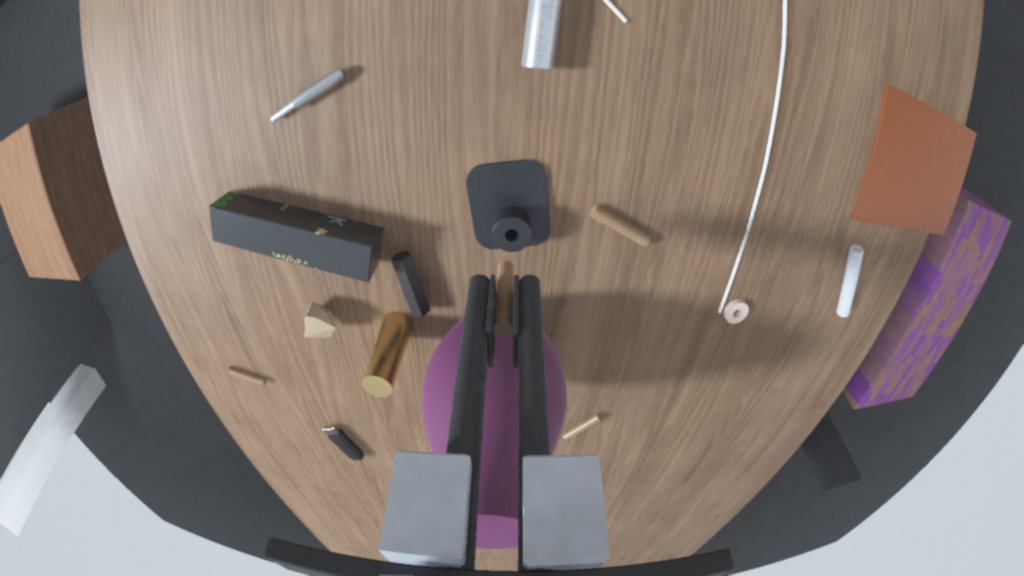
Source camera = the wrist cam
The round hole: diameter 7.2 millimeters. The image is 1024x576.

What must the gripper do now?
Tilt the held dowel's rear end 4° toward the camera, pivoting on its tip. Move the held dowel 2.1 mm right and 2.5 mm away from the camera. Then guide it straight in.
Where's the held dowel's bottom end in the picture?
(505, 267)
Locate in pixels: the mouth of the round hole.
(511, 235)
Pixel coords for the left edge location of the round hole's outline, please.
(504, 235)
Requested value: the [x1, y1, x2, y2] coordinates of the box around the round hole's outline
[504, 229, 518, 241]
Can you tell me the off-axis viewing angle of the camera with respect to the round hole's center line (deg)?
27°
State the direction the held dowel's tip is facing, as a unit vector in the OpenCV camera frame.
[0.01, -0.63, 0.78]
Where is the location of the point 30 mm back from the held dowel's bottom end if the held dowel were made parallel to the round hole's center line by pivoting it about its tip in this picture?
(504, 311)
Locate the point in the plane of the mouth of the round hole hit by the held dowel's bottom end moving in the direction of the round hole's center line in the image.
(507, 230)
